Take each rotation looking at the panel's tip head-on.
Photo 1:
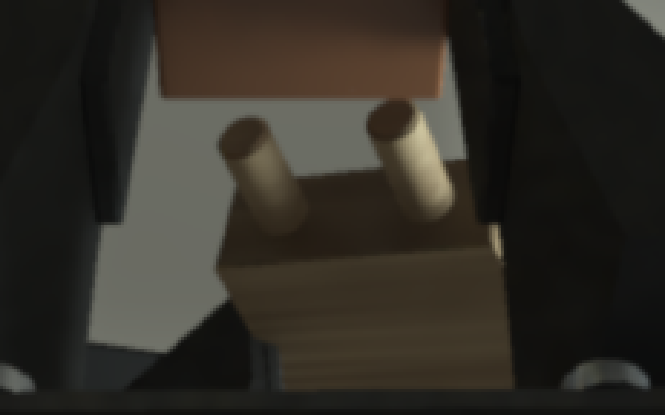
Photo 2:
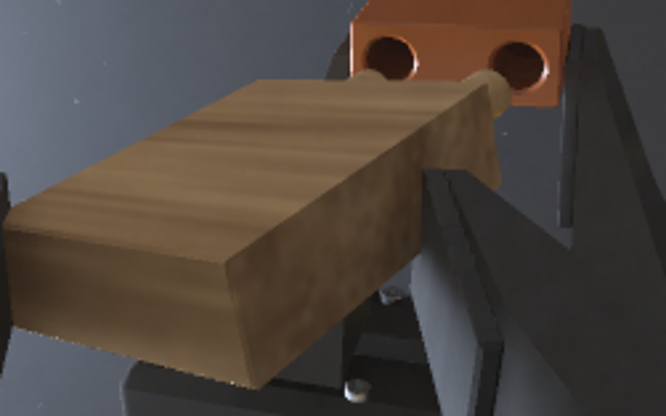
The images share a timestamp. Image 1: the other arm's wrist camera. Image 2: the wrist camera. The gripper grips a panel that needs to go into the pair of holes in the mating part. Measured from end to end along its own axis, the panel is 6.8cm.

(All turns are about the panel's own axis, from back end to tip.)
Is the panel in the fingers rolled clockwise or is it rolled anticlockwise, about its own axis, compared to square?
clockwise

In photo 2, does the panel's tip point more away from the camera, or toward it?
away

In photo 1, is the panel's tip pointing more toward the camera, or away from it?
toward

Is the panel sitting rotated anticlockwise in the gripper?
no
